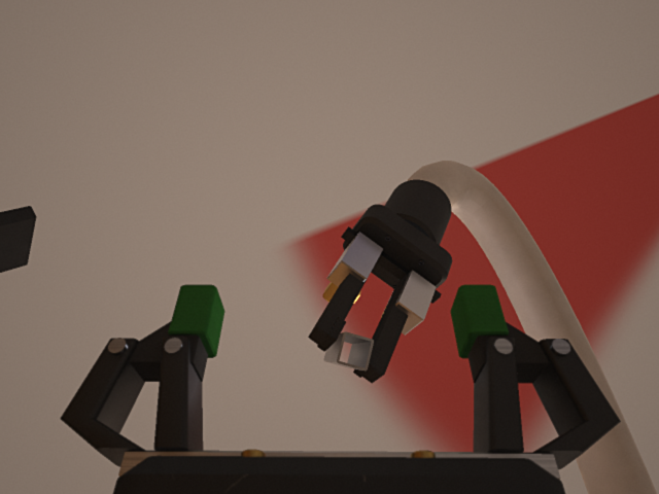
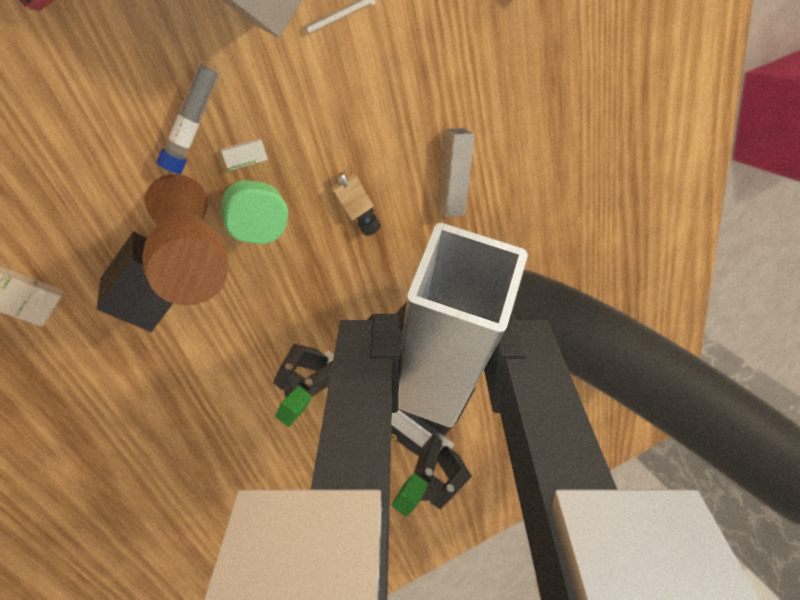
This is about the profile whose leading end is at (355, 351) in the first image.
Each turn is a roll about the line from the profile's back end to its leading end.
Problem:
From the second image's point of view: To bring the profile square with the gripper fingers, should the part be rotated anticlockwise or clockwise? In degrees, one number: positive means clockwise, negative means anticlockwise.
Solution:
-19.5

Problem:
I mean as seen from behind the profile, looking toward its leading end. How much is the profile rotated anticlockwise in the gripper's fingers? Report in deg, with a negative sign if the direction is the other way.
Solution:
-19.5

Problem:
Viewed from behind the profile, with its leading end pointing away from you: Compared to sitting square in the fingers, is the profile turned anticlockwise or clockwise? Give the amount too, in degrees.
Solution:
clockwise, 19.5 degrees
